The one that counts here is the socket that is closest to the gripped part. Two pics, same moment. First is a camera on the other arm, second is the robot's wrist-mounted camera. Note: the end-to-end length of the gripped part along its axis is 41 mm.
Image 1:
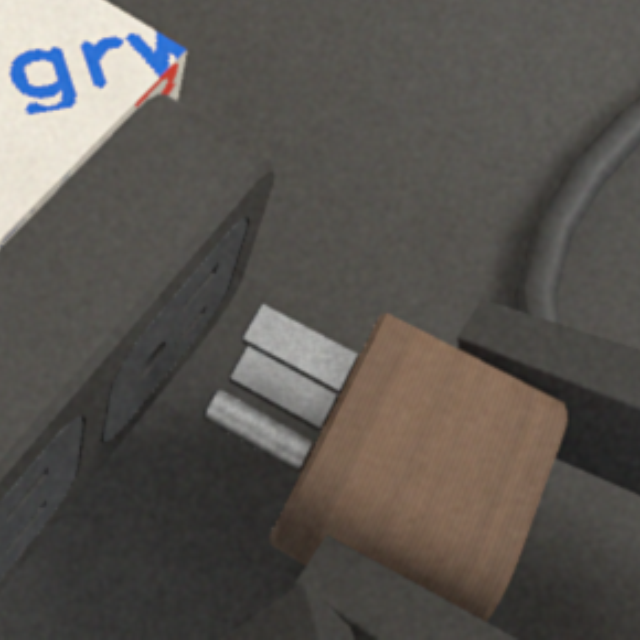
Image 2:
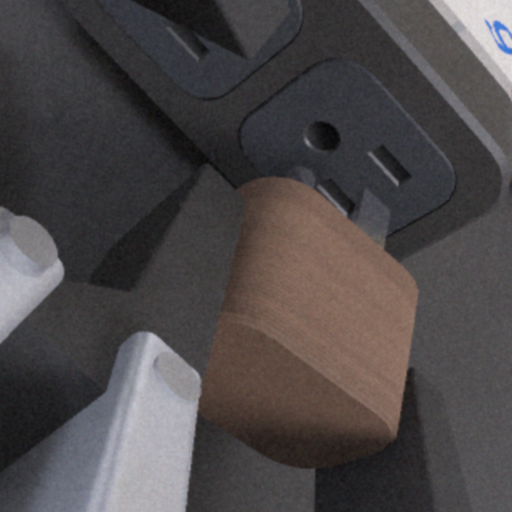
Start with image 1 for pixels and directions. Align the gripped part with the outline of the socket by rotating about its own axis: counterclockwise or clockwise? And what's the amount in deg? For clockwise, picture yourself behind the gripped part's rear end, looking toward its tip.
0.0°

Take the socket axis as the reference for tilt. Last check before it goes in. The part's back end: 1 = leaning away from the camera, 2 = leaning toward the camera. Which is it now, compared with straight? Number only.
1

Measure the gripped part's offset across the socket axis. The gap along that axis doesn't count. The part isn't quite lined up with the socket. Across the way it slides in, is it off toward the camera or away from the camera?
away

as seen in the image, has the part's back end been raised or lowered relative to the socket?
it's been raised.

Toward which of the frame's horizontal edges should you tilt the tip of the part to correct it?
Toward the top edge
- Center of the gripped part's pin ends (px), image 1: (227, 370)
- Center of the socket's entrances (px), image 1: (175, 332)
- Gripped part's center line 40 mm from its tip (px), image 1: (499, 521)
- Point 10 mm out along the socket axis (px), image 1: (233, 373)
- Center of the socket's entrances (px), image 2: (344, 161)
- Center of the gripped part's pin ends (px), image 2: (326, 197)
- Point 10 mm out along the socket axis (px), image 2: (328, 194)
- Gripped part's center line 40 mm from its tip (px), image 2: (270, 395)
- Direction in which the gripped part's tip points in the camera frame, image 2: [0.20, -0.59, 0.78]
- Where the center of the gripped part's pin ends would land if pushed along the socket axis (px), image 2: (340, 168)
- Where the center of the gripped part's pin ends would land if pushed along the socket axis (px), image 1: (177, 333)

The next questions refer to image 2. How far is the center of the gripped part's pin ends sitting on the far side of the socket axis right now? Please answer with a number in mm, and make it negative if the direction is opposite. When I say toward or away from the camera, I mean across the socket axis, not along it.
2

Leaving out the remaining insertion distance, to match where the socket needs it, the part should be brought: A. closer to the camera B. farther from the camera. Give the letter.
A
